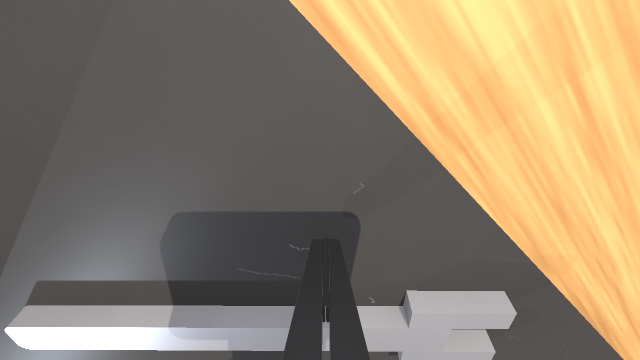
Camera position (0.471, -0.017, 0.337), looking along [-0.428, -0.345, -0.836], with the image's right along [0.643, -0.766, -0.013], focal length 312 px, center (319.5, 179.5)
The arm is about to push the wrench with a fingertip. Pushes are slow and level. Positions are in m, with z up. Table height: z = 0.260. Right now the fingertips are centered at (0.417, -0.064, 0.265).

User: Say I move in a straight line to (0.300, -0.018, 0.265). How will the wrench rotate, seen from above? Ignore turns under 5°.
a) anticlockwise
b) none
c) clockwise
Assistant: a
